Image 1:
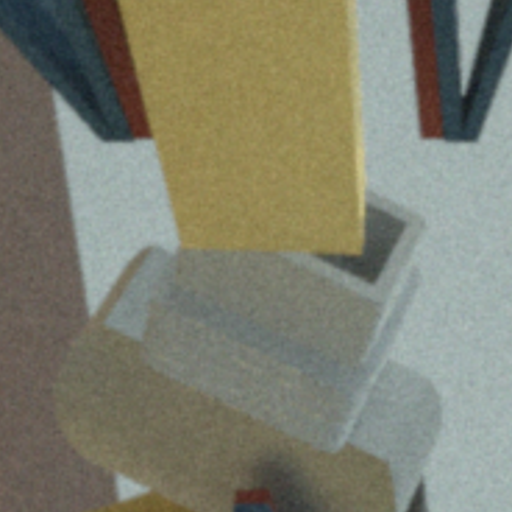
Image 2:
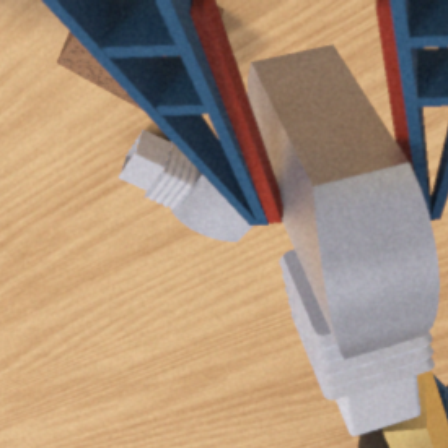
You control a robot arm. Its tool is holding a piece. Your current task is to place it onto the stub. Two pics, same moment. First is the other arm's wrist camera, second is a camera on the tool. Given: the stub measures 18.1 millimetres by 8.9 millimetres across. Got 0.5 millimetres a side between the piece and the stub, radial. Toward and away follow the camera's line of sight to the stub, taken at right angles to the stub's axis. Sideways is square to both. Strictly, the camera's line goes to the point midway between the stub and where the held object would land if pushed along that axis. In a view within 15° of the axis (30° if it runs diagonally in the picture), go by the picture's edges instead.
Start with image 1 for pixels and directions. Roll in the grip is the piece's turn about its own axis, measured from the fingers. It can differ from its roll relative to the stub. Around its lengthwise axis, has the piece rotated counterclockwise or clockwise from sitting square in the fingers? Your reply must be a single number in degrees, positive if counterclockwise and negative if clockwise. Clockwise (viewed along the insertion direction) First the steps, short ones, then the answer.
Across its leading end, its midline runs from (213, 165) to (408, 262)
Square in the fingers, that would run from (203, 196) to (416, 231)
So it's rolled about 22° counterclockwise
Final answer: 22

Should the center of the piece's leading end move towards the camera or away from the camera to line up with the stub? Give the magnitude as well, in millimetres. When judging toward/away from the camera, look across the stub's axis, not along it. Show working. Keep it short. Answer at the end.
Image 1: leading end at (311, 214), stub at (274, 214)
Image 2: leading end at (368, 385), stub at (404, 391)
Let g be the gap along the axis, d the offset away from image 1's camera, and s the offset to the right in image 1
s ≈ 3.8 mm
In image 1 it looks 0.5 mm out along the axis: 0.55 g - 0.84 d + 0.02 s = 0.5
In image 2 it looks 3.6 mm out along the axis: 0.51 g + 0.4 d - 0.76 s = 3.6
Solving: g = 8.7 mm, d = 5.2 mm
Final answer: Towards, 5.2 mm

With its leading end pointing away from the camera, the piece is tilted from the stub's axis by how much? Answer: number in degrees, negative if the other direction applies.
3

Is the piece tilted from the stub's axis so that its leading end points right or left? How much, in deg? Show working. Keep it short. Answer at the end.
Leading end at (311, 214)
50 mm back along its center line: (243, 441)
If it were straight, that would be at (333, 417)
The difference has a component of 92.1 px left
At about 7.45 px/mm, that's 92.1 / 7.45 = 12.4 mm
Its tail end leans asin(12.4 / 50) = 14° that way, so its leading end points right
Final answer: Right, 14 deg

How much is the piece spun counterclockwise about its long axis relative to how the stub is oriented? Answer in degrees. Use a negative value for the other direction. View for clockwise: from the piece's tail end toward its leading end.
21

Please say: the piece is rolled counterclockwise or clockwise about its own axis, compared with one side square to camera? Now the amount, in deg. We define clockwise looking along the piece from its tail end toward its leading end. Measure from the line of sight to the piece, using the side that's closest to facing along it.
Counterclockwise, 11 deg
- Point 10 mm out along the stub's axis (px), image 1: (282, 265)
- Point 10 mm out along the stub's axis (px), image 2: (395, 367)
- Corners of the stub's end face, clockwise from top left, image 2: (384, 355), (425, 352), (426, 428), (383, 432)
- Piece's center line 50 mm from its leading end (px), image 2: (334, 170)
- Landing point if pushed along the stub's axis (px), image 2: (377, 406)
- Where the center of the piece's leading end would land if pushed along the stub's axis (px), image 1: (306, 168)

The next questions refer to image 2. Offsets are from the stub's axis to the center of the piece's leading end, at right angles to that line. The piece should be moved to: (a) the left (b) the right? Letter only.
b

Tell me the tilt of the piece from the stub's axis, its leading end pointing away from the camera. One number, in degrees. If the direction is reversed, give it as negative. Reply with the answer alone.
-11

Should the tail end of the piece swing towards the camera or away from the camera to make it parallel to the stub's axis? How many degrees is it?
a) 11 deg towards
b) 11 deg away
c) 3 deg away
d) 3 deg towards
a
